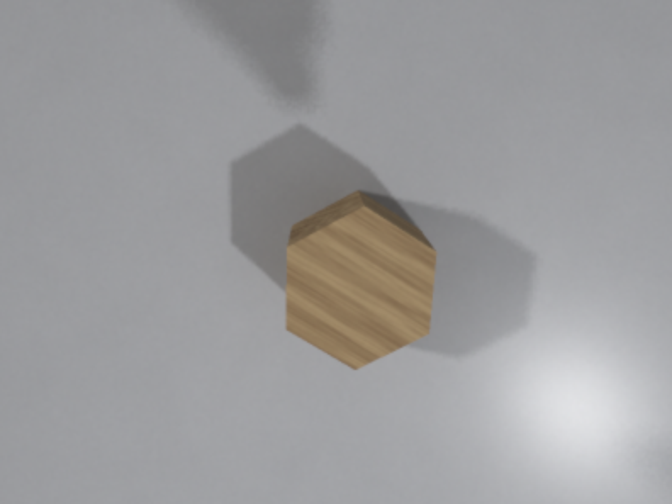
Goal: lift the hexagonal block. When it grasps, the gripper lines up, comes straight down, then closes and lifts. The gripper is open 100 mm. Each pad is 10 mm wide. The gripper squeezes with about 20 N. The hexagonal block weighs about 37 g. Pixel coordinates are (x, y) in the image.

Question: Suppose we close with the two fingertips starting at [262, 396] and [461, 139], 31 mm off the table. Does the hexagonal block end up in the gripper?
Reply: Yes.
